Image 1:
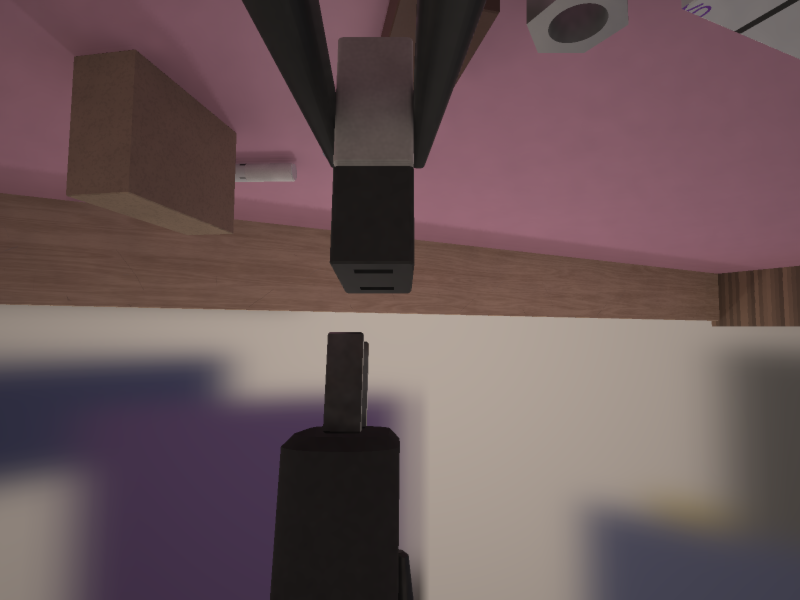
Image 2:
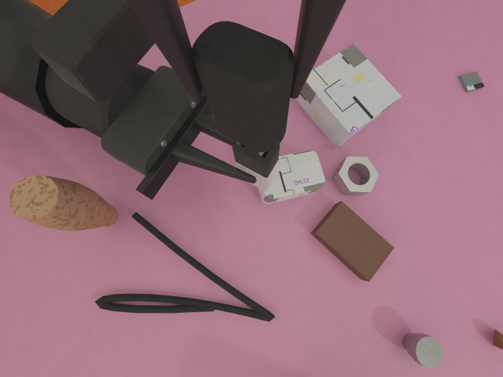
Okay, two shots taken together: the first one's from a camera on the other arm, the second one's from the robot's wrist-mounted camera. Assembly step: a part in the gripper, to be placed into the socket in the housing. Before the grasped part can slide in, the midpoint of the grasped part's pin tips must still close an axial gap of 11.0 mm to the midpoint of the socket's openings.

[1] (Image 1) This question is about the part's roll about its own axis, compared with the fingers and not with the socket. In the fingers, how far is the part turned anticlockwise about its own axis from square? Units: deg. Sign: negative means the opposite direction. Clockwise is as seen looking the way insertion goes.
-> -30
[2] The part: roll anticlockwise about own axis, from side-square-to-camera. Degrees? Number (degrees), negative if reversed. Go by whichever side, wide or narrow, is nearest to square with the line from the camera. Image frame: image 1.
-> 7
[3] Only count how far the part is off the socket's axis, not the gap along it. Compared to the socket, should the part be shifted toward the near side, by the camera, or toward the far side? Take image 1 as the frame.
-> Toward the near side, 1.6 mm.
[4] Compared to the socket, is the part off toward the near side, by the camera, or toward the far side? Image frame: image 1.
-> Toward the far side, 1.6 mm.
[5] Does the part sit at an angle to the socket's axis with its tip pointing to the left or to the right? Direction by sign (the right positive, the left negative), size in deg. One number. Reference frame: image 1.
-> 1
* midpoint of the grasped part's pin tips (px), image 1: [350, 337]
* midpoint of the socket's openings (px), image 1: [375, 280]
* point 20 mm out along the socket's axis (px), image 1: [374, 384]
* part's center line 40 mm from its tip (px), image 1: [341, 568]
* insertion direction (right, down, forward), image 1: [0.00, -0.98, 0.22]
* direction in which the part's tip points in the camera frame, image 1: [0.01, -0.97, 0.23]
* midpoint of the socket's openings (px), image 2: [255, 146]
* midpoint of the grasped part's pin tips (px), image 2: [252, 144]
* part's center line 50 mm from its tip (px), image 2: [244, 72]
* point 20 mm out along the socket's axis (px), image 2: [254, 127]
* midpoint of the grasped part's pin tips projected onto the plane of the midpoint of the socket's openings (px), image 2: [253, 154]
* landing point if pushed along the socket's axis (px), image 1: [351, 282]
